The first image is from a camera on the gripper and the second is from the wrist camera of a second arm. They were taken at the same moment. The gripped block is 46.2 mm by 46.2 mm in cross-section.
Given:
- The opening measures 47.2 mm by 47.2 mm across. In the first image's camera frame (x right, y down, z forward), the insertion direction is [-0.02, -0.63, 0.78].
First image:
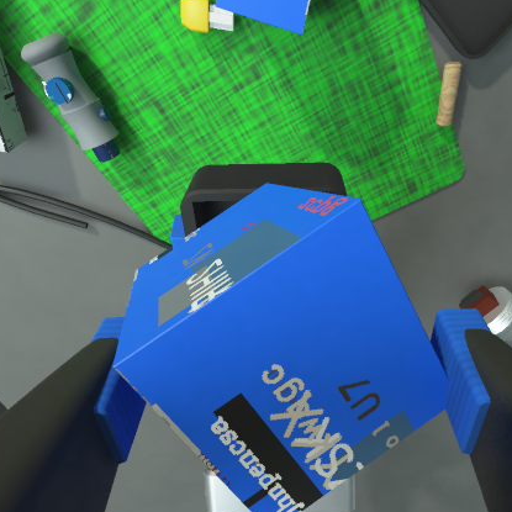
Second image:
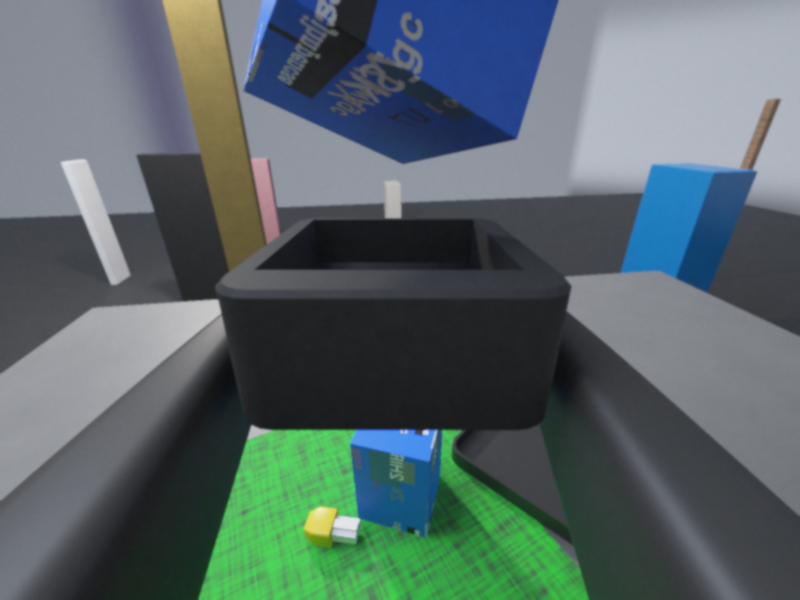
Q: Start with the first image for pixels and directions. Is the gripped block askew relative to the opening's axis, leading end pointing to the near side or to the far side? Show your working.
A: Leading end at (244, 288)
50 mm back along its center line: (283, 346)
If it were straight, that would be at (227, 407)
The difference has a component of 53.4 px to the near side
At about 3.21 px/mm, that's 53.4 / 3.21 = 16.6 mm
Its back end leans asin(16.6 / 50) = 19° that way, so its leading end points to the far side
Answer: Far side
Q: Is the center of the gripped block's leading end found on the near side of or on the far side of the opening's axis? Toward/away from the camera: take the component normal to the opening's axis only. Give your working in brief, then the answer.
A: The first image: leading end at (244, 288), opening at (266, 261)
The second image: leading end at (366, 113), opening at (391, 238)
Let g be the gap along the axis, d the offset away from the first image's camera, and s the offset to the right in the first image
s ≈ -6.3 mm
In the first image it looks 9.1 mm out along the axis: 0.49 g + 0.87 d + 0.03 s = 9.1
In the second image it looks 26.9 mm out along the axis: 0.97 g - 0.23 d - 0.04 s = 26.9
Solving: g = 26.5 mm, d = -4.2 mm
Answer: Near side
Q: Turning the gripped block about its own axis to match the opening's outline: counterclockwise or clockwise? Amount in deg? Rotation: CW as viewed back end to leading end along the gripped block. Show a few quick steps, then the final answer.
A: Across its leading end, its midline runs from (184, 329) to (304, 247)
Matched to the opening, that would run from (169, 298) to (313, 278)
So it's rolled about 27° counterclockwise
Answer: Clockwise, 27°
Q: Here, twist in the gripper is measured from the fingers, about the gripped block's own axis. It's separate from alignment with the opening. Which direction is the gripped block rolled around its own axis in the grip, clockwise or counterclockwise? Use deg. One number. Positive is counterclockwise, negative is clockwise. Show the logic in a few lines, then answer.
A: Across its leading end, its midline runs from (184, 329) to (304, 247)
Square in the fingers, that would run from (169, 295) to (313, 281)
So it's rolled about 30° counterclockwise
Answer: 30
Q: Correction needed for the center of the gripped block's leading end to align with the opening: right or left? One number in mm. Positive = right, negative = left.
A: 6.3
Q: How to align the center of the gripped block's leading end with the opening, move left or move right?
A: Right
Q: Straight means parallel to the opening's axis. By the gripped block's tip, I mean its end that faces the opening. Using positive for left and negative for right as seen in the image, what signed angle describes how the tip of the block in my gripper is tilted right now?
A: 12°
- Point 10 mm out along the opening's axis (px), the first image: (265, 275)
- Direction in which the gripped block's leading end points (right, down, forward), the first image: [-0.29, -0.34, 0.90]
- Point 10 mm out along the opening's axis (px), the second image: (391, 194)
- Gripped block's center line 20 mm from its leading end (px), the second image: (390, 17)
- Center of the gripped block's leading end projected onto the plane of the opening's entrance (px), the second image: (370, 233)
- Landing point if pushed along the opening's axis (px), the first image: (250, 249)
